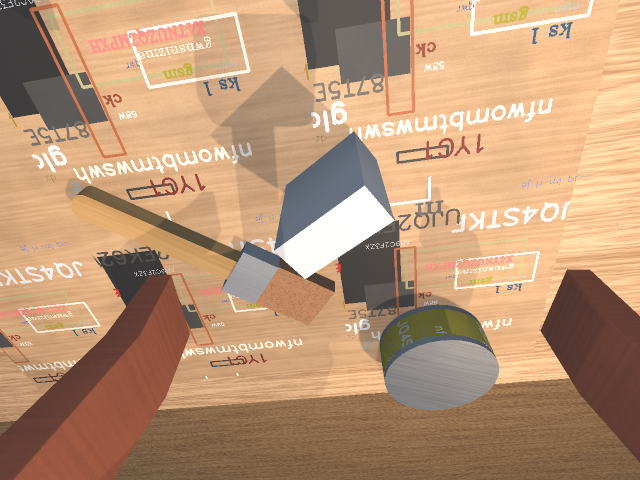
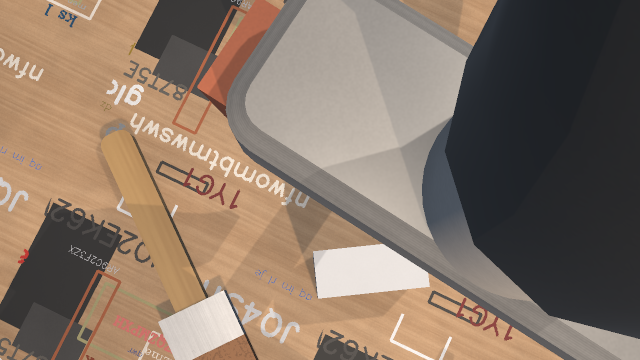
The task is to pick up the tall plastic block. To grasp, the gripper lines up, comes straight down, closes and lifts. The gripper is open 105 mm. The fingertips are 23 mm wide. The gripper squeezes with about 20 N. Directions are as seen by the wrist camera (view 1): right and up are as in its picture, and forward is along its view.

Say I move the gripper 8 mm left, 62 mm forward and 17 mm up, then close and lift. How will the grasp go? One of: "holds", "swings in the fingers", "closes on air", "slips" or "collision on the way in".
closes on air
